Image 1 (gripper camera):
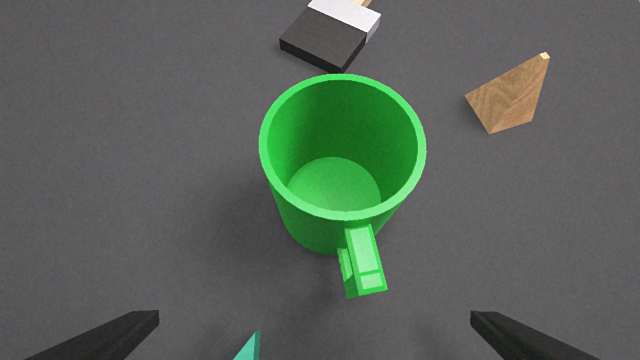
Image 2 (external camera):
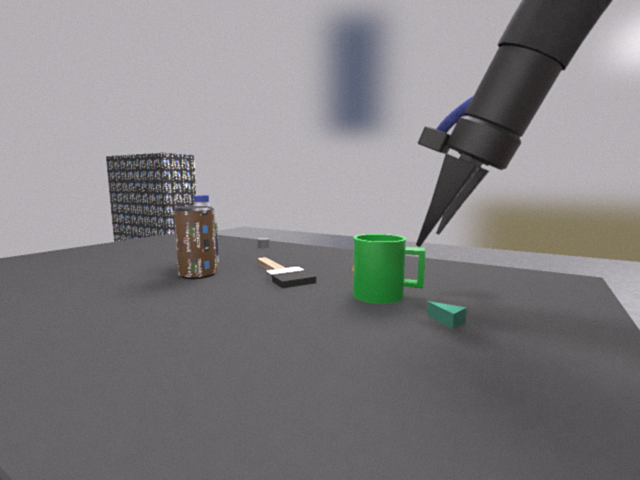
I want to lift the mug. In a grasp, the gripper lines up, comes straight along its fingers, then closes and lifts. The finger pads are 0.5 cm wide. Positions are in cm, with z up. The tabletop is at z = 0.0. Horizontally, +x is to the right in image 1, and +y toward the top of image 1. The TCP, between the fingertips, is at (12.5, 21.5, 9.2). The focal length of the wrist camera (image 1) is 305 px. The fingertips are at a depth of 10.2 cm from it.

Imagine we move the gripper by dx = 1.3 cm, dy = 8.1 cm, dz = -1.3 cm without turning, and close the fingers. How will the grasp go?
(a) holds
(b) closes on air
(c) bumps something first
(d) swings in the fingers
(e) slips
a

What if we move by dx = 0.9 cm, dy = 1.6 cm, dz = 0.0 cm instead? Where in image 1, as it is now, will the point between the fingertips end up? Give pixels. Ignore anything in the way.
(339, 268)

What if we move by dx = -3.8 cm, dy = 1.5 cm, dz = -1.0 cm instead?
(217, 273)

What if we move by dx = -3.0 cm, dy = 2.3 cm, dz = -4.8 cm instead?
(257, 265)

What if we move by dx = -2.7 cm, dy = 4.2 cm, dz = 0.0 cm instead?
(245, 199)

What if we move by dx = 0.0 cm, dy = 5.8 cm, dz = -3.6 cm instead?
(316, 193)

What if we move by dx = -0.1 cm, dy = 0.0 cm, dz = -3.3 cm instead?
(313, 315)

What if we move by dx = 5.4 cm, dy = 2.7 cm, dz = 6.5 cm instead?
(627, 160)
